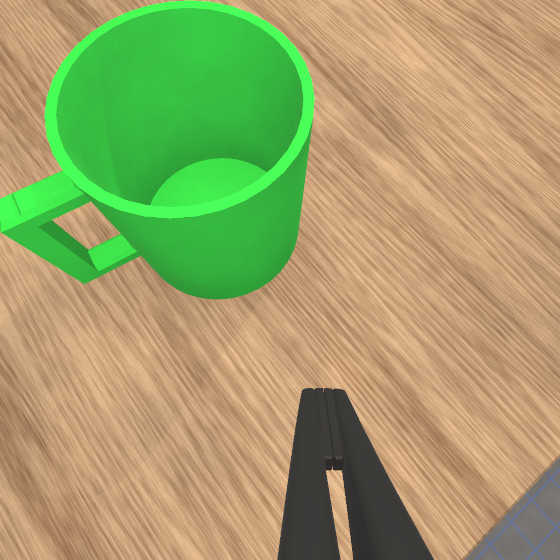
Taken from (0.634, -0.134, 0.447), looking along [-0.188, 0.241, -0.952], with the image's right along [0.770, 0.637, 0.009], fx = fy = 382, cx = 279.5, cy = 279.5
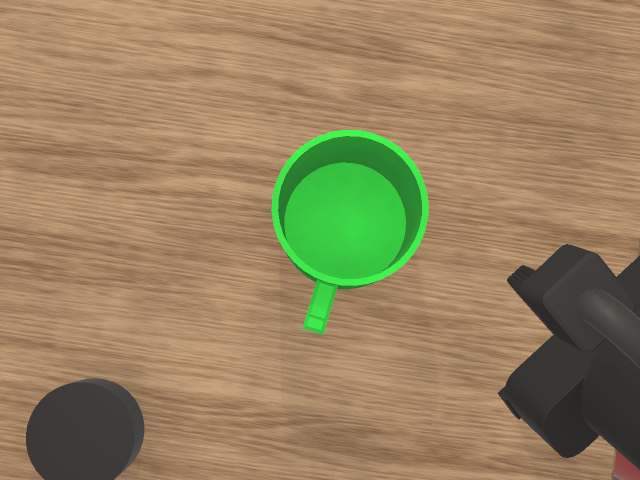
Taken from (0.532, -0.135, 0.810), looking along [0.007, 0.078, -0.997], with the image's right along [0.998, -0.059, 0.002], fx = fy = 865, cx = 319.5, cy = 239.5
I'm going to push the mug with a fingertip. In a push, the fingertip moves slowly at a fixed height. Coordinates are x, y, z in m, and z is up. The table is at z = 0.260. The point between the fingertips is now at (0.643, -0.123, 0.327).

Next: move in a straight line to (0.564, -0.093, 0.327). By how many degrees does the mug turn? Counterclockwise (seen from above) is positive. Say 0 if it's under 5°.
0
